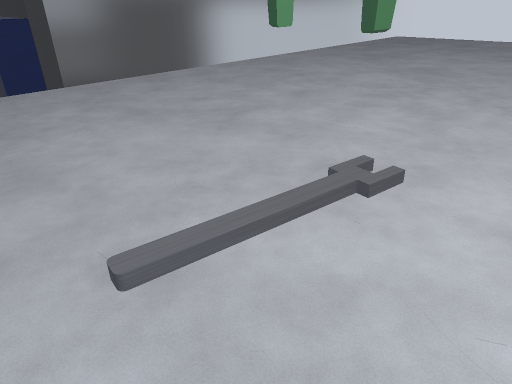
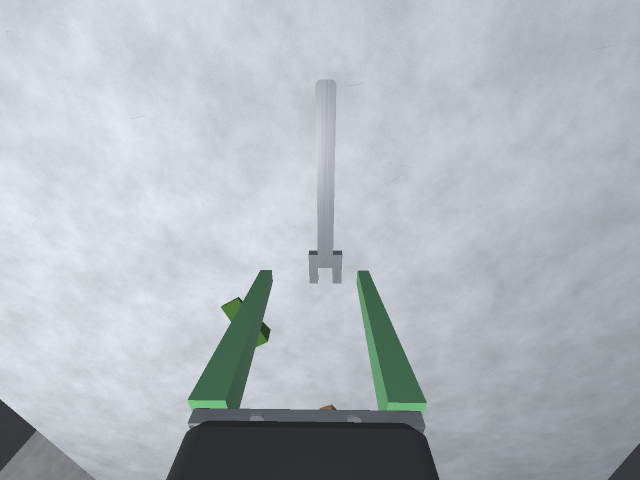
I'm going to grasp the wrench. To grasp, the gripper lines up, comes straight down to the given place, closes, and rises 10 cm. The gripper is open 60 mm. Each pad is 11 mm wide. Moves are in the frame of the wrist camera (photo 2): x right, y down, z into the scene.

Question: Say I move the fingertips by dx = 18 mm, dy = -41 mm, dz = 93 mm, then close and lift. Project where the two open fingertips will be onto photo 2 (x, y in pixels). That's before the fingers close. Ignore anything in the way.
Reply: (305, 225) and (361, 226)

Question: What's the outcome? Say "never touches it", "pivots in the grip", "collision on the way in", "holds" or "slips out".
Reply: holds

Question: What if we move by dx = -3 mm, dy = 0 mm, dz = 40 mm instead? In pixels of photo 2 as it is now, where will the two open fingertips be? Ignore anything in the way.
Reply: (277, 269) and (346, 269)

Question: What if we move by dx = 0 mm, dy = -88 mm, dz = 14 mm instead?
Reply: (275, 157) and (354, 157)

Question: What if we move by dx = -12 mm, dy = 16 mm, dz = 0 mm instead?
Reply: (255, 298) and (340, 298)

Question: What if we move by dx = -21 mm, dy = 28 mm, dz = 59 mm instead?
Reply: (261, 296) and (325, 297)

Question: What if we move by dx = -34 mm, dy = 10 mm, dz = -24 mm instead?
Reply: (209, 297) and (306, 298)

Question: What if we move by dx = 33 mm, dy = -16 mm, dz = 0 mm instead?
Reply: (318, 252) and (403, 253)

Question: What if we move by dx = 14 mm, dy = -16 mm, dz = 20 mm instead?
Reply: (294, 251) and (371, 252)

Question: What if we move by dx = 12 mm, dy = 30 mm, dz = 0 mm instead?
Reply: (288, 317) and (373, 318)
